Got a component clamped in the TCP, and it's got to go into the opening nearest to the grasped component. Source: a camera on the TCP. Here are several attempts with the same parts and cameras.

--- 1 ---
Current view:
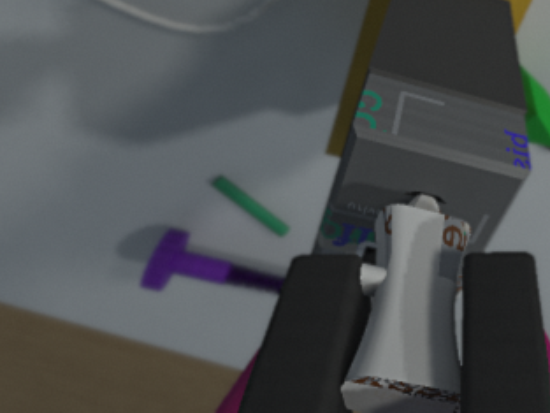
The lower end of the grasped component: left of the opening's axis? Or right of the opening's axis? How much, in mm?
0.0 mm
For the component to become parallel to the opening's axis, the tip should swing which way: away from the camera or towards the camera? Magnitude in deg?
0°

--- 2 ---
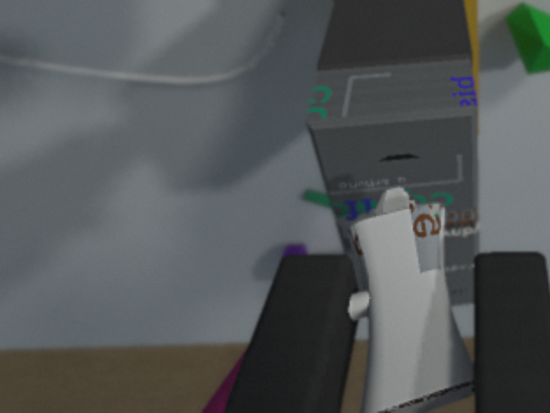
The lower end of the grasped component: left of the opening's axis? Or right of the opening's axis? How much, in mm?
left, 0.8 mm
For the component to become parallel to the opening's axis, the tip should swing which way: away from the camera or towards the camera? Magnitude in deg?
away, 6°
